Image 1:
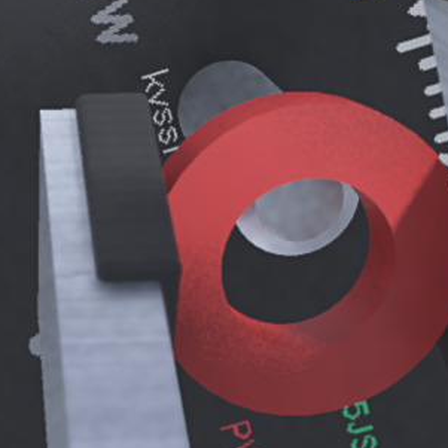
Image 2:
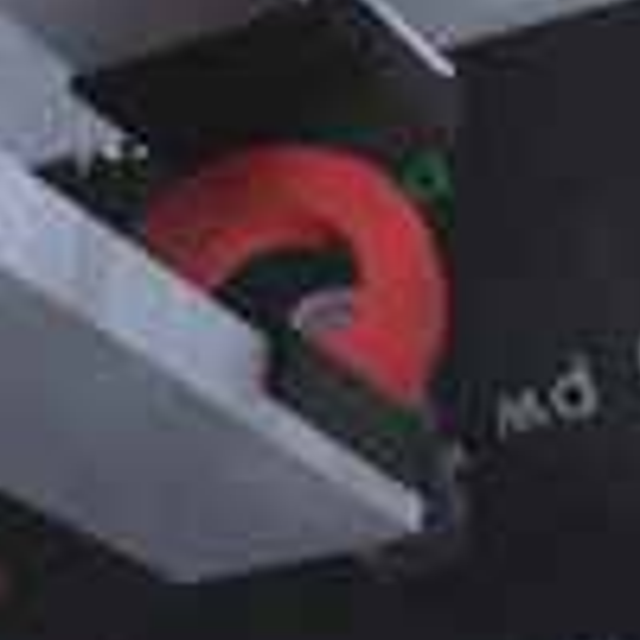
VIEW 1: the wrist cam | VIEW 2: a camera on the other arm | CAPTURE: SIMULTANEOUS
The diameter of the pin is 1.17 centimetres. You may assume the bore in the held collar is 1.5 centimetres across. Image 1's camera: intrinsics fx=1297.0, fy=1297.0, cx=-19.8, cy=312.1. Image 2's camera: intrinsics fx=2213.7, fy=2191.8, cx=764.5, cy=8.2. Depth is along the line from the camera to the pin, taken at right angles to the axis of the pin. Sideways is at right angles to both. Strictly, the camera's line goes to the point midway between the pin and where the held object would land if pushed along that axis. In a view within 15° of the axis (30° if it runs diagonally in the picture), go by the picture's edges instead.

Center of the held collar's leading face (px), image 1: (287, 245)
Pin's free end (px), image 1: (299, 199)
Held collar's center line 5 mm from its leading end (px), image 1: (303, 259)
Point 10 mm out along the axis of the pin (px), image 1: (324, 231)
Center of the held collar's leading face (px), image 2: (286, 321)
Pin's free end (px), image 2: (332, 335)
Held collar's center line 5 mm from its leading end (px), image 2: (276, 295)
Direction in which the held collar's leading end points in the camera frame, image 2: [0.00, 0.55, 0.83]
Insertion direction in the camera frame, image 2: [0.05, 0.60, 0.80]
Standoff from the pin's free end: 1 mm
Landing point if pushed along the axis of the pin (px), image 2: (289, 327)
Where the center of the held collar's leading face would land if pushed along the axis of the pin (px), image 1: (285, 241)
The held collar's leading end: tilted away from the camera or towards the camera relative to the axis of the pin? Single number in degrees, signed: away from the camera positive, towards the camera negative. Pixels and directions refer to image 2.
4
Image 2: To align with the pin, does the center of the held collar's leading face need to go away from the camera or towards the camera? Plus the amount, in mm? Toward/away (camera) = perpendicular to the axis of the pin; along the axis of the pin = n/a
Towards, 3 mm
